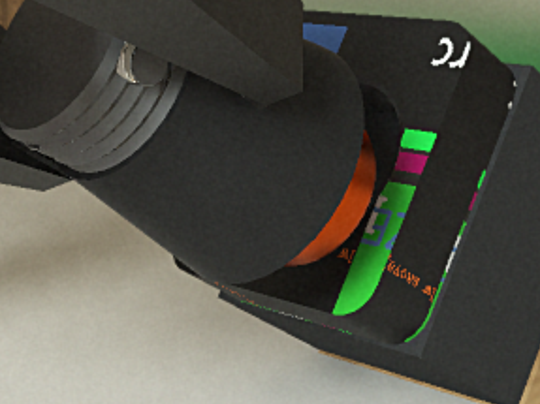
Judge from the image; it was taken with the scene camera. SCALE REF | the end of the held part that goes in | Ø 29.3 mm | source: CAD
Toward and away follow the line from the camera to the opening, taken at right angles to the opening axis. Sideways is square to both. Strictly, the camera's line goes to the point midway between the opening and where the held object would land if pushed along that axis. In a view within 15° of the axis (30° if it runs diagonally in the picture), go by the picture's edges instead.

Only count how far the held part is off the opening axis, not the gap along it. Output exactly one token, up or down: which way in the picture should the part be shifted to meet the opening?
up

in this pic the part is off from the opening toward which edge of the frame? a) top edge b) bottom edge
b

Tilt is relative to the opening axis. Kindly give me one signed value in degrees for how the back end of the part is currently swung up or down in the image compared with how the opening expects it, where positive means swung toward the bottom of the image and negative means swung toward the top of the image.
+2°

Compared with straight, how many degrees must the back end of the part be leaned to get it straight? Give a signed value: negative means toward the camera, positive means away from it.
-2°

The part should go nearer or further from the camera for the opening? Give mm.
Further, 14 mm.

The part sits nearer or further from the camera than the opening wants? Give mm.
Nearer, 14 mm.

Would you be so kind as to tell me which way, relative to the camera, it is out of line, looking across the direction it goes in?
Toward the camera
